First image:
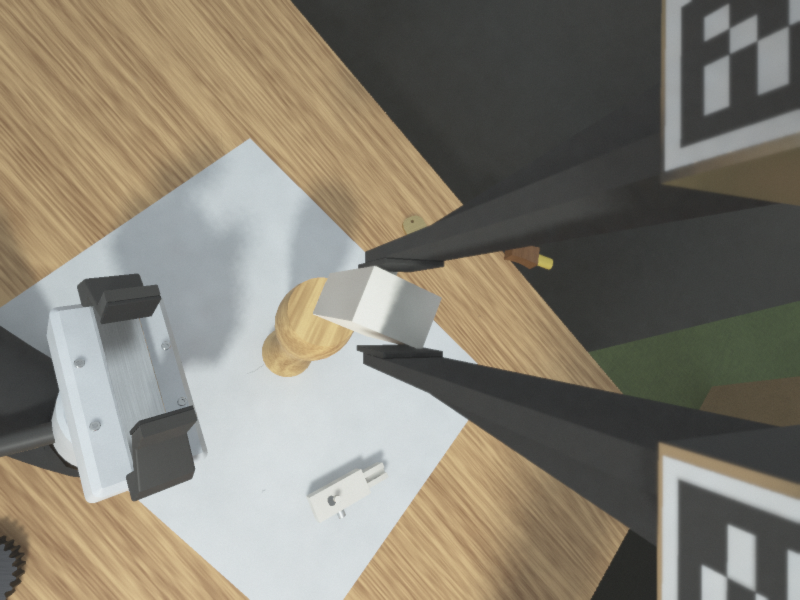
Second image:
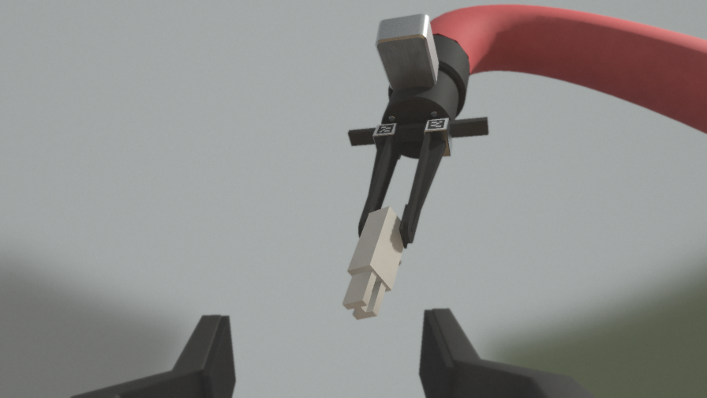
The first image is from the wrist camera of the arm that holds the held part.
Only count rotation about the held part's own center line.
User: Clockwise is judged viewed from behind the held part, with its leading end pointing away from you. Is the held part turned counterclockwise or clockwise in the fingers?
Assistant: clockwise
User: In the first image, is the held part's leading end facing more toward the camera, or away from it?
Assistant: away
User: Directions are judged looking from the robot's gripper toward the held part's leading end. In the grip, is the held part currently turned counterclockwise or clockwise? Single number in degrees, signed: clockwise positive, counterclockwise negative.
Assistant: 22
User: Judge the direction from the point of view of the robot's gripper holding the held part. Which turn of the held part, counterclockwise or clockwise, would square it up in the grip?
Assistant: counterclockwise
